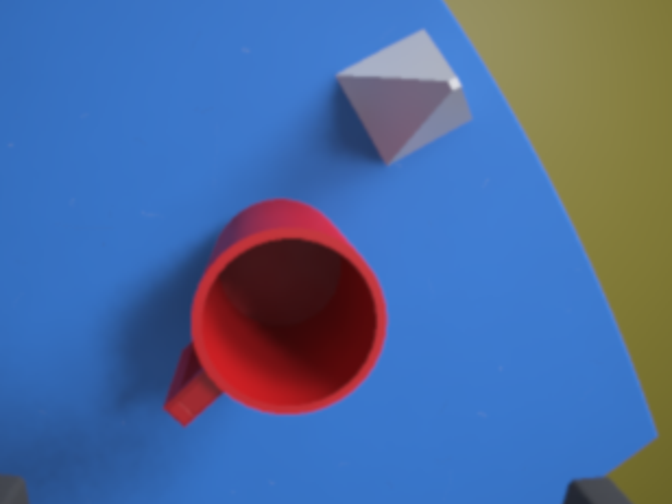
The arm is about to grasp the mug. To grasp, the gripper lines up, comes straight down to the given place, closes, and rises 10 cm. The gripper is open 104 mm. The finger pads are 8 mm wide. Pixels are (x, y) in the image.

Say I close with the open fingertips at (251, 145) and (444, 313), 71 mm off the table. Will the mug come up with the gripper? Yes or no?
No
